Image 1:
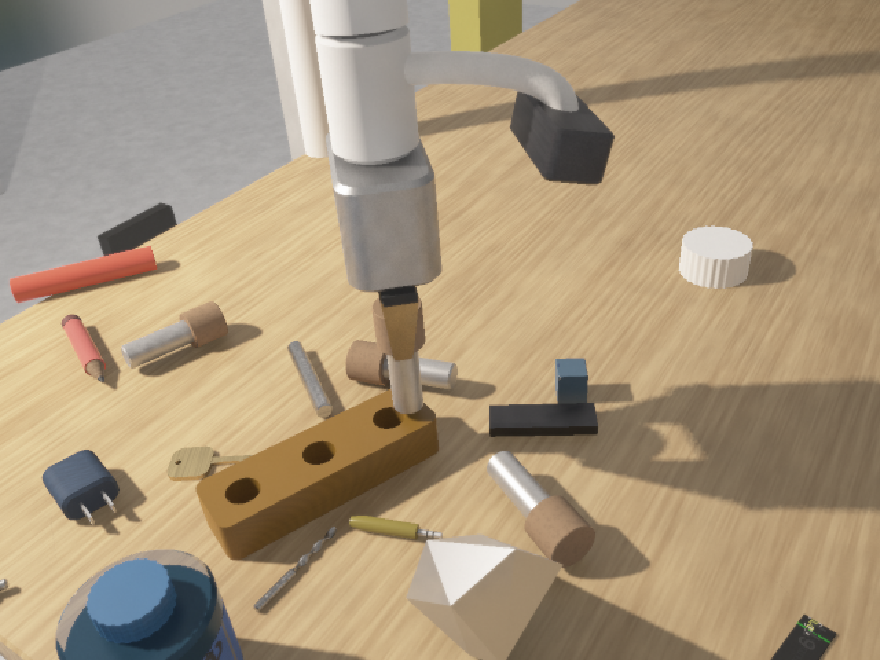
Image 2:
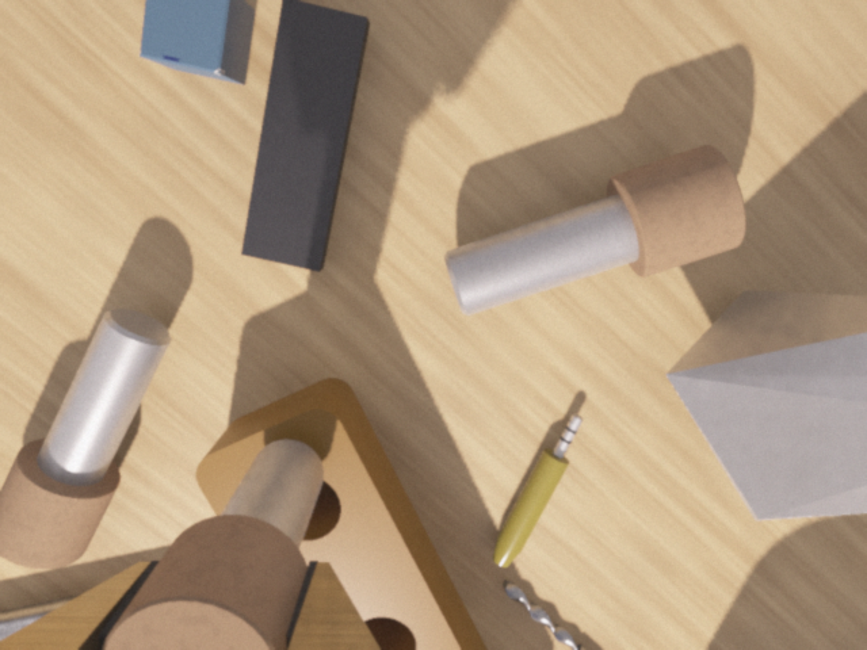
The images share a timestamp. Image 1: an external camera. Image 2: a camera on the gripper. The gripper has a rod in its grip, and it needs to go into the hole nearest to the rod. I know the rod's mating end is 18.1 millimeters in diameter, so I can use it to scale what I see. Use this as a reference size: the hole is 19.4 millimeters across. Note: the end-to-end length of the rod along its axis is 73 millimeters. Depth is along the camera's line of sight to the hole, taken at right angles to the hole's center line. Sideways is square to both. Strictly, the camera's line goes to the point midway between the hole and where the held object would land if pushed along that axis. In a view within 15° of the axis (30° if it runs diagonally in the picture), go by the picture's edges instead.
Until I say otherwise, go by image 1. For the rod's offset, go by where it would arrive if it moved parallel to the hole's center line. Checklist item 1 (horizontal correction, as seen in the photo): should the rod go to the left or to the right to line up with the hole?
Left
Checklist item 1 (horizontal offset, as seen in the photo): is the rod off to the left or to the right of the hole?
Right
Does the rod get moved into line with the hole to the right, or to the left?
left
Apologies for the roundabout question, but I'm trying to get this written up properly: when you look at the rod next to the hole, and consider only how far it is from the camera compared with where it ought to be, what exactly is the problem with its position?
It's too far from the camera
